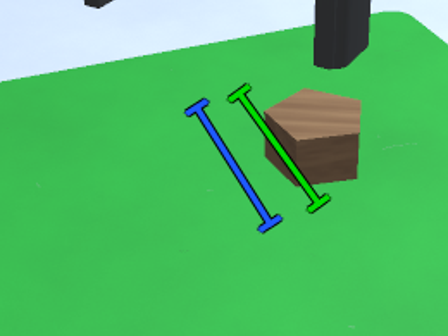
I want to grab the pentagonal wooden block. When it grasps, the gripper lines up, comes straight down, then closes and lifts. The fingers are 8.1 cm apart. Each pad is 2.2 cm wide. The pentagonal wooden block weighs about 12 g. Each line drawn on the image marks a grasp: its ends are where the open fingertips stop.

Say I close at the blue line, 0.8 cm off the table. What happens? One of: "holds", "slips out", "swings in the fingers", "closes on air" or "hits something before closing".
closes on air
